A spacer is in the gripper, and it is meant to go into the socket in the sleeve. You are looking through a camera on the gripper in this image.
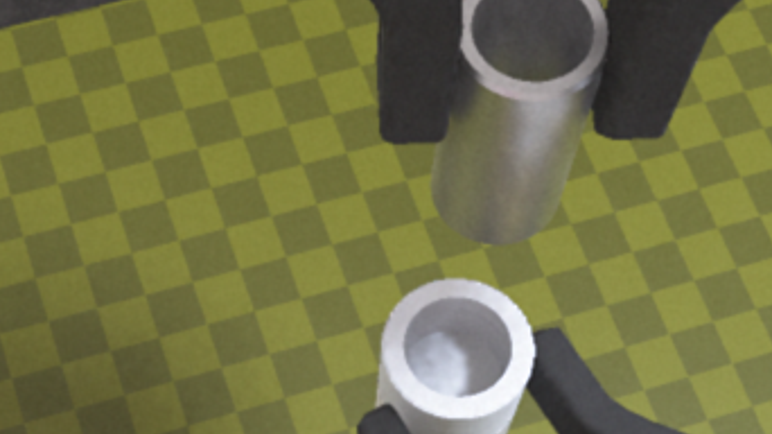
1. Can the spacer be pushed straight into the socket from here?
Yes. It's lined up and straight, so guide it straight in.
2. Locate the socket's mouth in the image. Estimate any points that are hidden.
[457, 346]
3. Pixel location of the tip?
[495, 186]
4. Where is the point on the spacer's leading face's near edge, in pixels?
[482, 243]
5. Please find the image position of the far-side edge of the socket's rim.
[469, 298]
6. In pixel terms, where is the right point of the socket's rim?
[511, 358]
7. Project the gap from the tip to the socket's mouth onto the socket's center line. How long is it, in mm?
46.5 mm
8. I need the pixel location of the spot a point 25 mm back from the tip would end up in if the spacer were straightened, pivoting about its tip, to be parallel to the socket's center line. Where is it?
[527, 52]
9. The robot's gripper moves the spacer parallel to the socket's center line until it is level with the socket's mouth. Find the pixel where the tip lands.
[457, 346]
